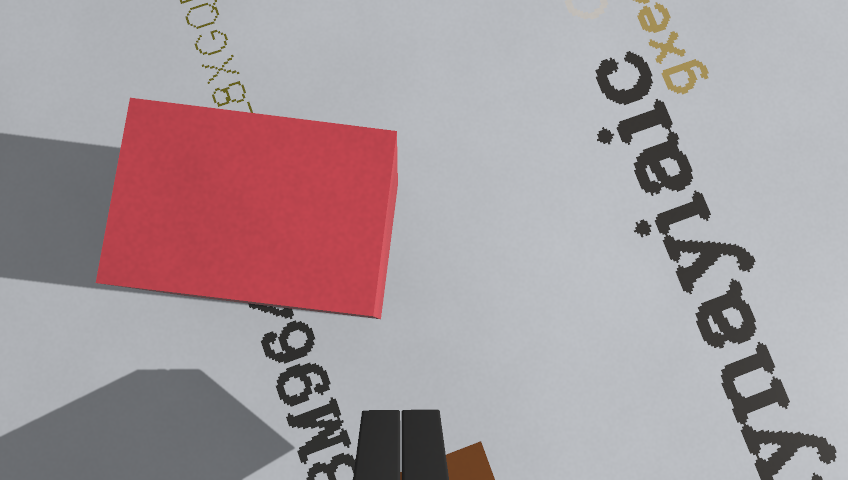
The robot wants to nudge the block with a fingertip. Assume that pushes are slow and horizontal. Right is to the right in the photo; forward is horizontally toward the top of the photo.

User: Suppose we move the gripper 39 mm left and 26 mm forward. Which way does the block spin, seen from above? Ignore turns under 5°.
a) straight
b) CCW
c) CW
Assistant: c
